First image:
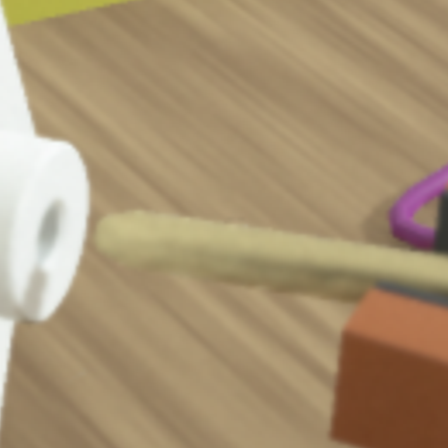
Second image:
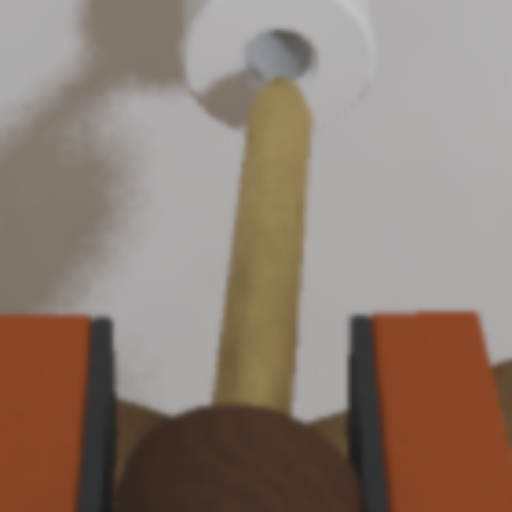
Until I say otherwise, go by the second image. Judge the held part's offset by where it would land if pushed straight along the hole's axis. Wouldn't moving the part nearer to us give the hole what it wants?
No
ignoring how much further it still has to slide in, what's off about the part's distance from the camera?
it's too close
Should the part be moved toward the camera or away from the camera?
away from the camera
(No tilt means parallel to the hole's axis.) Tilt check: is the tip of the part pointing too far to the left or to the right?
right
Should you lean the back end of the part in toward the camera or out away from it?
away
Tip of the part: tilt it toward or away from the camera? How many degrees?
Toward, 7°
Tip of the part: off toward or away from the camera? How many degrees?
Away, 7°
